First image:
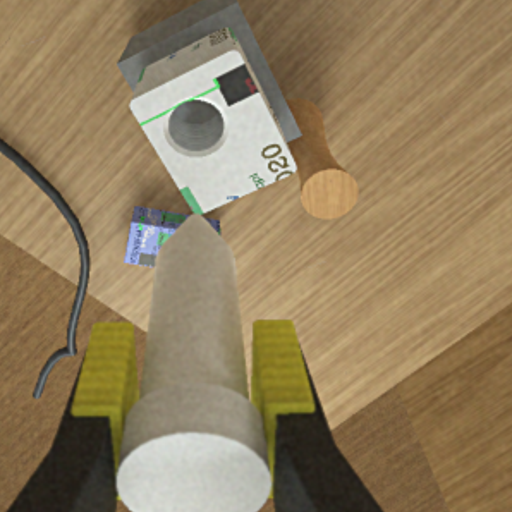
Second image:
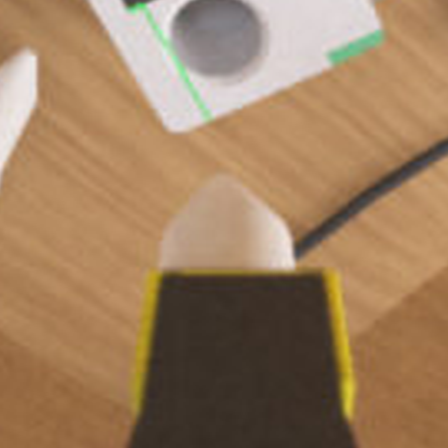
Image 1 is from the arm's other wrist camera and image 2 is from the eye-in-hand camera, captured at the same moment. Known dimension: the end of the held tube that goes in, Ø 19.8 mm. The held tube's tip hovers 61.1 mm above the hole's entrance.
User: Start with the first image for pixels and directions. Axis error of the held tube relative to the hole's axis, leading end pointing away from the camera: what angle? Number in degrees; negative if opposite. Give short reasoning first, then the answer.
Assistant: If it were straight, the held tube would be seen about 34° from end-on
It's seen about 35° from end-on
Its tail end leans 35 - 34 = 1° away from the camera, so its leading end points towards the camera
=> -1

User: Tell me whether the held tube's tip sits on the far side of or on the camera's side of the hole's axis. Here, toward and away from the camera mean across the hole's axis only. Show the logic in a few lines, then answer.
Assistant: The first image: leading end at (195, 221), hole at (196, 127)
The second image: leading end at (223, 185), hole at (215, 39)
Let g be the gap along the axis, d the offset away from the first image's camera, and s the offset to the right in the first image
s ≈ -0.1 mm
In the first image it looks 26.2 mm out along the axis: 0.4 g + 0.92 d = 26.2
In the second image it looks 2.1 mm across the axis (right is positive): 1.0 d - 0.02 s = 2.1
Solving: g = 60.7 mm, d = 2.1 mm
=> far side
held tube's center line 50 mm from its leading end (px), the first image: (194, 379)
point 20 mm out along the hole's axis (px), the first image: (196, 150)
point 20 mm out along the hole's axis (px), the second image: (214, 77)
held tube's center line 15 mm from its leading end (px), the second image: (225, 238)
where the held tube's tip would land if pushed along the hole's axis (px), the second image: (224, 40)
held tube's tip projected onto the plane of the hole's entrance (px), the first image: (195, 132)

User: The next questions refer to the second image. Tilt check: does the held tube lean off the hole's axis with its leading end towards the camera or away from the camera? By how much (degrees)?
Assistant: 0°
